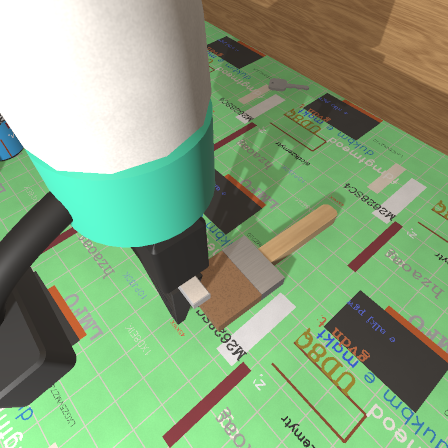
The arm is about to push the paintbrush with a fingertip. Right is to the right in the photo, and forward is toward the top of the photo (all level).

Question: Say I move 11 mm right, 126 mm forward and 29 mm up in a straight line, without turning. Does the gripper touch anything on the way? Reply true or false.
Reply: false
